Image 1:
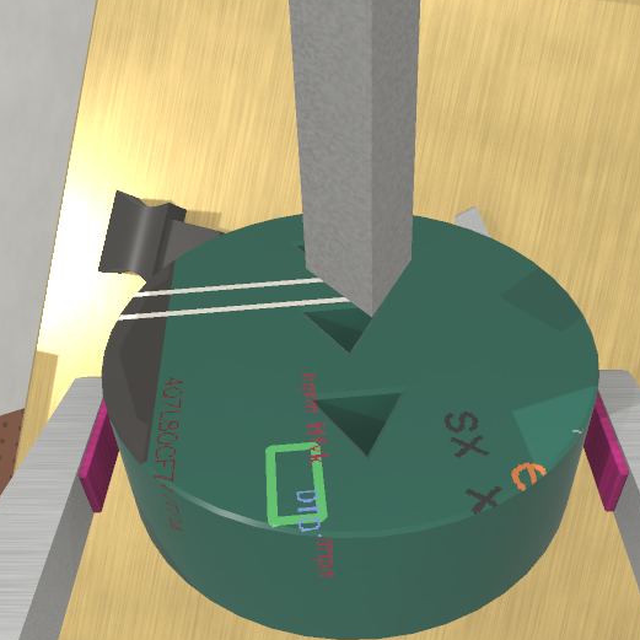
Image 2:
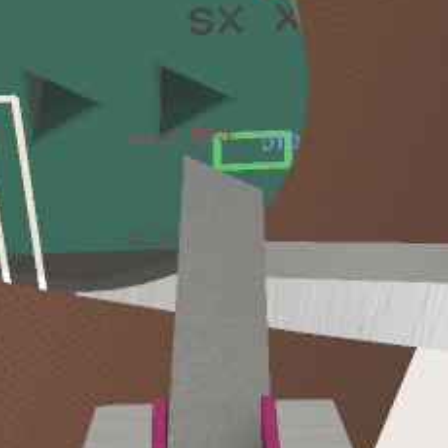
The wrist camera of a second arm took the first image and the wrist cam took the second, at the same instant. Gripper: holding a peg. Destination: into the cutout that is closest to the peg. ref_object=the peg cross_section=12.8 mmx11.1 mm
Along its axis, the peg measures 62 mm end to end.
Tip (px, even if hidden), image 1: (362, 285)
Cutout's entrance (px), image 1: (360, 412)
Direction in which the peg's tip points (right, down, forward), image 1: [0.06, 0.81, 0.59]
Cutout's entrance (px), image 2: (181, 101)
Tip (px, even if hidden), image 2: (211, 188)
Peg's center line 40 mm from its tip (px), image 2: (207, 378)
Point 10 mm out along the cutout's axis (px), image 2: (181, 133)
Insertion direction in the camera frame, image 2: [0.04, -0.65, 0.76]
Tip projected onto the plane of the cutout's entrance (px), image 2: (208, 100)
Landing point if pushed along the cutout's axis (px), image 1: (363, 434)
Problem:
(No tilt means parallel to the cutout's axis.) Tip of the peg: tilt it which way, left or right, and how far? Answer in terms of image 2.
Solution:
2° to the left
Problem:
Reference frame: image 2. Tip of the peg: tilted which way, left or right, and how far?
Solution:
2° to the right
